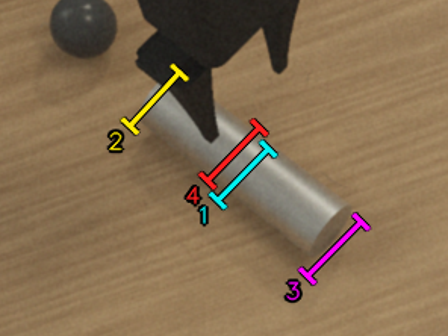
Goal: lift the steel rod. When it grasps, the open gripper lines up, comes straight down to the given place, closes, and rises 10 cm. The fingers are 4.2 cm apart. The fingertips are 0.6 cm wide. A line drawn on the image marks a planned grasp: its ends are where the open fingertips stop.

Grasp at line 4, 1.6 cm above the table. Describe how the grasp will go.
It's held firmly, and lifts cleanly.
